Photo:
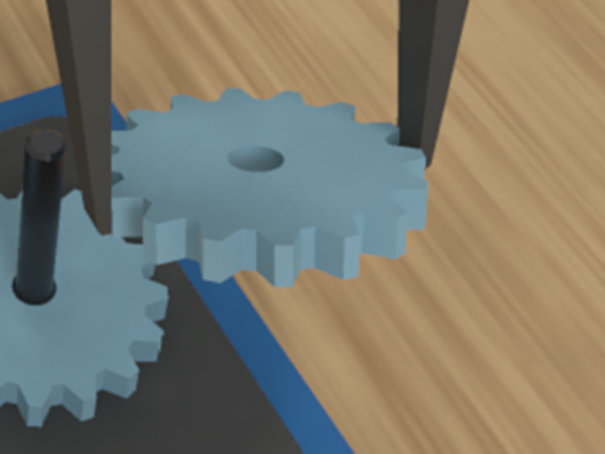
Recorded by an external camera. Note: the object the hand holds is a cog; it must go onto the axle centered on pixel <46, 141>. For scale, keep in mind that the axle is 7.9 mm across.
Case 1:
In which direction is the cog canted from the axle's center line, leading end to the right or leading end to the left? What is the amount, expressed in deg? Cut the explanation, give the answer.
9 deg right
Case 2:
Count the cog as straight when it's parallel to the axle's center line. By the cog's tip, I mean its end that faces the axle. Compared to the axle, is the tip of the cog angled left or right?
Right.
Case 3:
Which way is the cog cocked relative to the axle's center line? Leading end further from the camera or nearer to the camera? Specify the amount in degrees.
21 deg nearer
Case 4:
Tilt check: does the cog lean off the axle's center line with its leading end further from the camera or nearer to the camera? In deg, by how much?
21 deg nearer
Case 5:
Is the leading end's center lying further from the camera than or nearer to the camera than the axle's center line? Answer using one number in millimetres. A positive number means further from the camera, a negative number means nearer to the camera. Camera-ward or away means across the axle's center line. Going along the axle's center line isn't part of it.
-13
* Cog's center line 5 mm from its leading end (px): (255, 171)
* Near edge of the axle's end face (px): (43, 153)
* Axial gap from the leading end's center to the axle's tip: 11 mm
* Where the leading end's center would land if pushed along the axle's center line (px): (246, 235)
